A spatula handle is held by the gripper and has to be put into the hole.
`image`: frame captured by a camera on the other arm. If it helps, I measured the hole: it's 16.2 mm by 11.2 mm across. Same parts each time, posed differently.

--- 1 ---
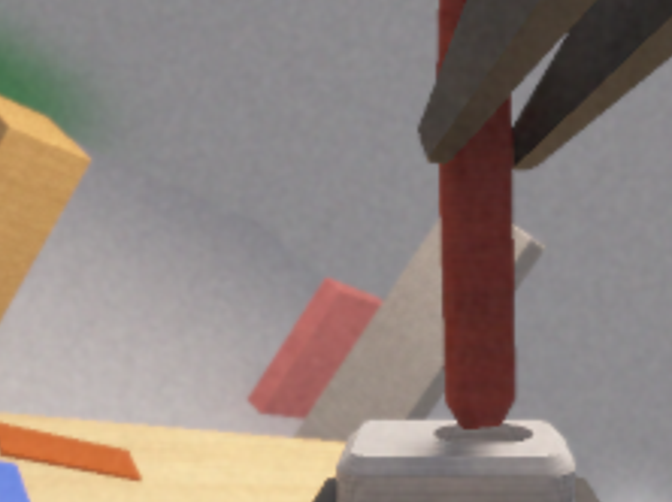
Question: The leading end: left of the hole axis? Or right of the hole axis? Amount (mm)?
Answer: 0.3 mm left
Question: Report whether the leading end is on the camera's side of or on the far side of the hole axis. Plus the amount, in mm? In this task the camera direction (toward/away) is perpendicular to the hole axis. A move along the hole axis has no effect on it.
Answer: 2.2 mm to the camera's side
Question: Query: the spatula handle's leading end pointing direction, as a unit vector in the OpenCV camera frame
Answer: [0.03, 0.99, 0.17]

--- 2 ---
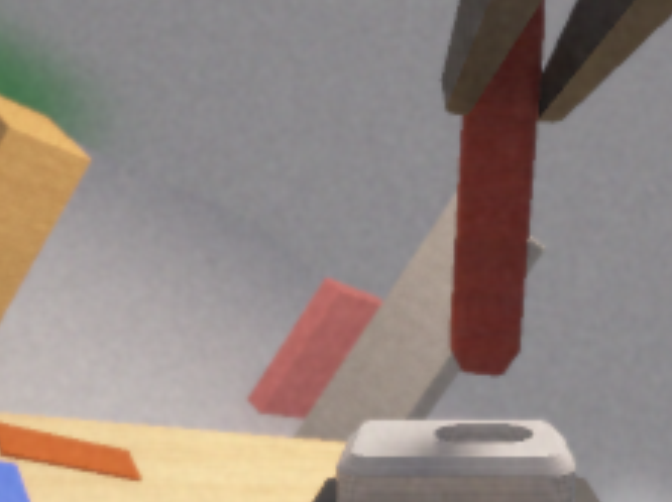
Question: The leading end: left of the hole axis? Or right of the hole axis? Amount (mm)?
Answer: 0.2 mm left
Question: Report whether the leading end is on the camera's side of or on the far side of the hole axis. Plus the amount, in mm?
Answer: 3.6 mm to the far side
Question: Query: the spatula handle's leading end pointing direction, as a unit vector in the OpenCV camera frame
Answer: [-0.06, 0.97, 0.23]

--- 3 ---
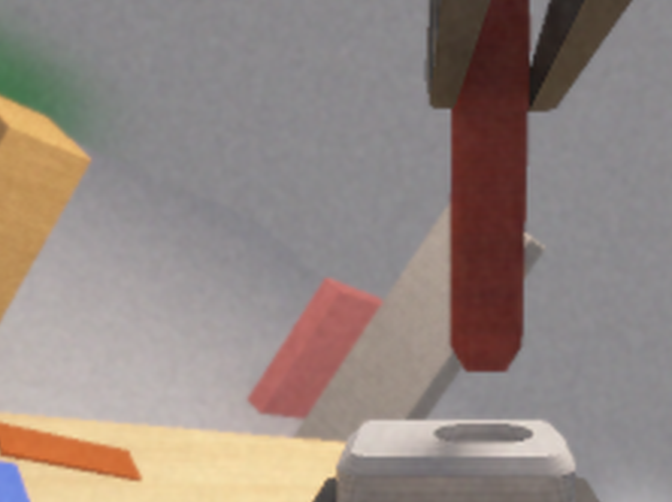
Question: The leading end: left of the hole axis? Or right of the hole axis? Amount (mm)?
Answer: 0.3 mm right
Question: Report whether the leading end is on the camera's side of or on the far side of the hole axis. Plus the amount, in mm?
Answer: 1.5 mm to the far side
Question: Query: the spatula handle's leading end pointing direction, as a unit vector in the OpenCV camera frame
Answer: [-0.01, 0.98, 0.22]

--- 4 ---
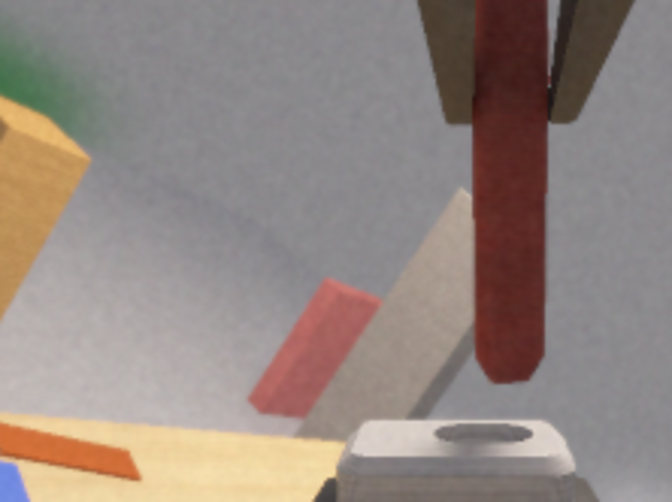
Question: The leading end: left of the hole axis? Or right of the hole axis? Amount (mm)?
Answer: 4.2 mm right
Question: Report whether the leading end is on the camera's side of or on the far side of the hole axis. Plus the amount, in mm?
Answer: 3.2 mm to the far side
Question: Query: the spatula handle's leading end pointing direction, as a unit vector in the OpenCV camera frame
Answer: [0.02, 0.96, 0.28]

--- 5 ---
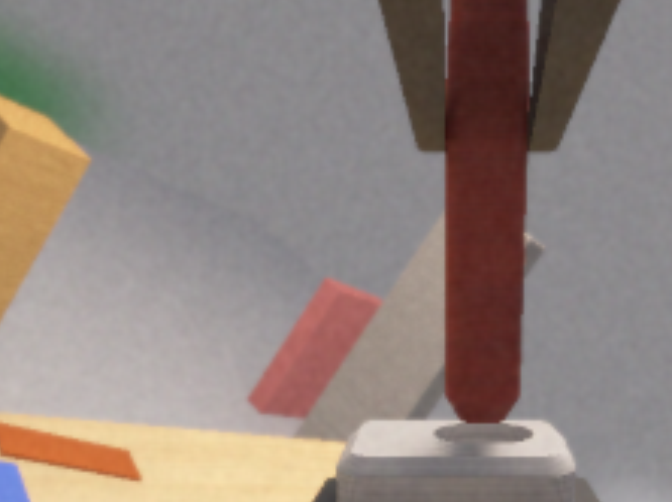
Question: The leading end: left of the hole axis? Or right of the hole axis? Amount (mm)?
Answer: 0.2 mm left
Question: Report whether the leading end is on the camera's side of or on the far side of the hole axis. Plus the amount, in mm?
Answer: 4.7 mm to the camera's side
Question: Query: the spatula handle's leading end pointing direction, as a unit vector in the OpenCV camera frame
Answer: [-0.01, 0.97, 0.26]

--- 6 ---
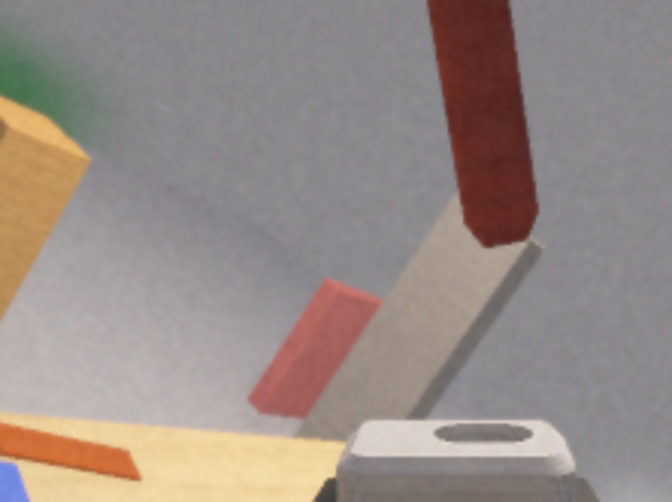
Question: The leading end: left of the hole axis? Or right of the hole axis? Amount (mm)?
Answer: 3.2 mm right
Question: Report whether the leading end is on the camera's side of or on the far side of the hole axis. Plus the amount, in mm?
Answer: 0.9 mm to the far side
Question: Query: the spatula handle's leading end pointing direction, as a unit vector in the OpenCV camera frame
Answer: [0.17, 0.94, 0.29]

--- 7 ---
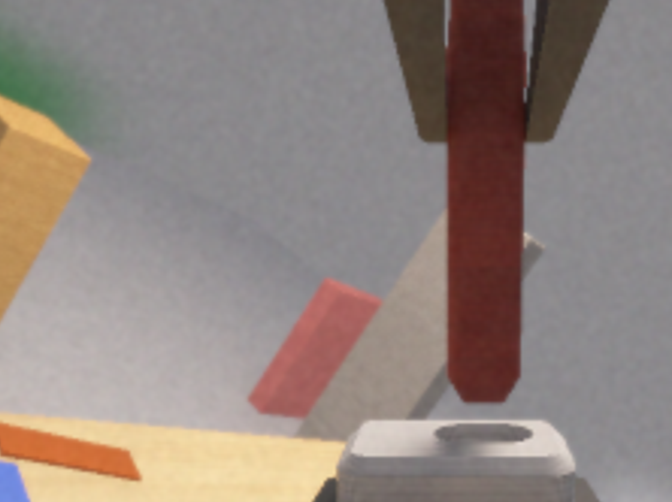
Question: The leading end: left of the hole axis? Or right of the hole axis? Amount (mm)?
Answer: 0.0 mm
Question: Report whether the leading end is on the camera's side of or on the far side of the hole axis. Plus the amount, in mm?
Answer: 0.0 mm
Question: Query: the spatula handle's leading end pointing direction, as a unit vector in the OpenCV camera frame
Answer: [0.00, 0.98, 0.22]

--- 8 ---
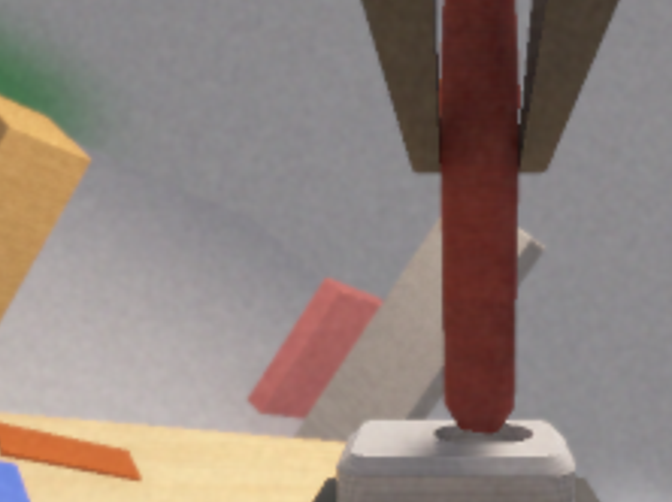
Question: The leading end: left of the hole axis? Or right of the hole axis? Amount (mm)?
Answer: 0.7 mm left
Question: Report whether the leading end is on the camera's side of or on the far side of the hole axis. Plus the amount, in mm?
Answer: 0.1 mm to the camera's side
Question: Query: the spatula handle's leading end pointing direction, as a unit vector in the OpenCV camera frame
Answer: [0.01, 0.95, 0.32]
